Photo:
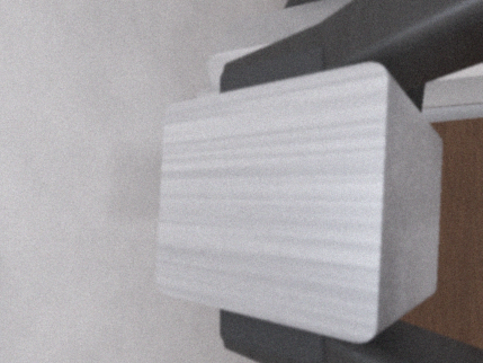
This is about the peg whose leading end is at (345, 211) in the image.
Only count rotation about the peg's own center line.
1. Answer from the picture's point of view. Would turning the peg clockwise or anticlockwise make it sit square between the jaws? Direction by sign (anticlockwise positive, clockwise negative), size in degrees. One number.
+2
